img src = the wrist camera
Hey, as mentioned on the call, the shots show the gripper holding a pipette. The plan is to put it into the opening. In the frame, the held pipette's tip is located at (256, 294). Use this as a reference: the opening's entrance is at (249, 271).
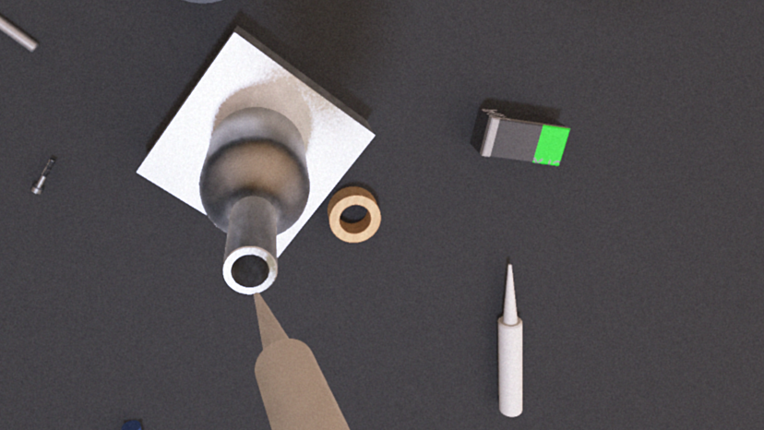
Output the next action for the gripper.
Swing the pipette's rear end 10° to the left and 7° away from the viewer, pivoting on its tip. Shift the pipette 2.3 mm to the left and 3.5 mm toward the viewer. Then guide it straight in.
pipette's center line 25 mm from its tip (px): (273, 337)
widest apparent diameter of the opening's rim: 39 px
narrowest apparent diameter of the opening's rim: 34 px
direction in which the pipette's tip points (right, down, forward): [-0.31, -0.25, 0.92]
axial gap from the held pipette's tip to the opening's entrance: 7.2 mm
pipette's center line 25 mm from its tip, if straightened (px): (254, 348)
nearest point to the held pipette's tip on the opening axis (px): (249, 283)
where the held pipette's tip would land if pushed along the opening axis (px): (257, 281)
